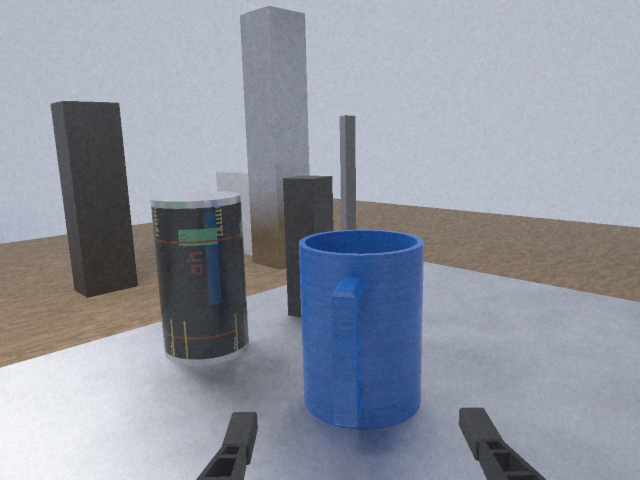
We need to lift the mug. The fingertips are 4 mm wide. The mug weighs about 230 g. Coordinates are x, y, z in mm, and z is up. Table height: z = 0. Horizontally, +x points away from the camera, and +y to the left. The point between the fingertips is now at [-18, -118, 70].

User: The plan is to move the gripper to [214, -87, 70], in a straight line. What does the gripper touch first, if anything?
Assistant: The mug

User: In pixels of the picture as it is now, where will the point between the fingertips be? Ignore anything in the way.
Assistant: [296, 257]

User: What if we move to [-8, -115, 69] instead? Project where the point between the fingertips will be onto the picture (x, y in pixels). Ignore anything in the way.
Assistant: [347, 406]

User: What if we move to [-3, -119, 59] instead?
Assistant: [358, 424]

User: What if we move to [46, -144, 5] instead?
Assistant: [401, 466]

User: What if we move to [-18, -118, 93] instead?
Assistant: [357, 356]

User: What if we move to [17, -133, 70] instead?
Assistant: [387, 369]

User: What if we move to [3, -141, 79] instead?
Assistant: [414, 365]

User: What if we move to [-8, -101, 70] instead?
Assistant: [305, 404]

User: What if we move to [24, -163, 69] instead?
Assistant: [456, 363]
